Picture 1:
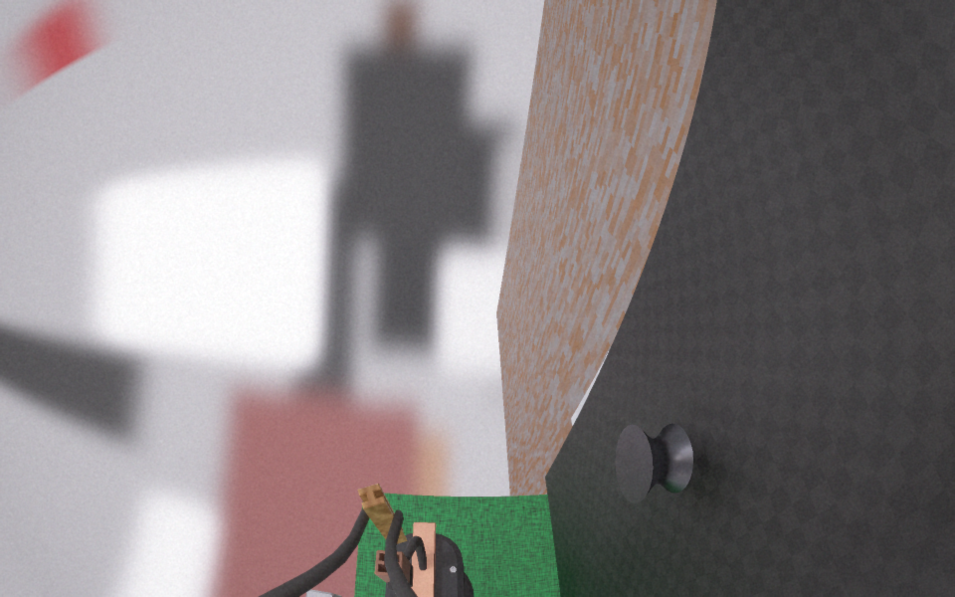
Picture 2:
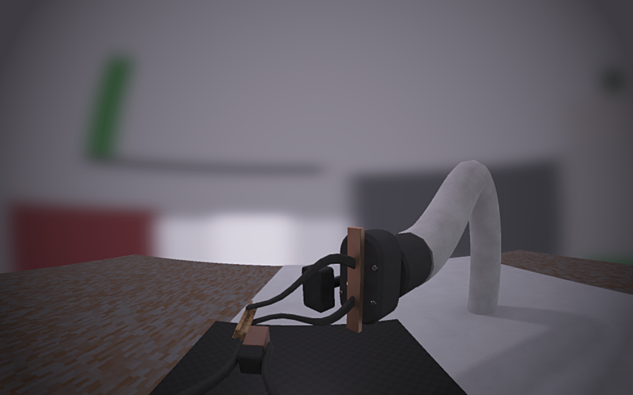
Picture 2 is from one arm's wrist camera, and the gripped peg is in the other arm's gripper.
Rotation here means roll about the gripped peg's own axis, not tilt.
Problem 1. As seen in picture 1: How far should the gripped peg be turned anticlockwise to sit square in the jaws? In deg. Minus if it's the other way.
-22.9
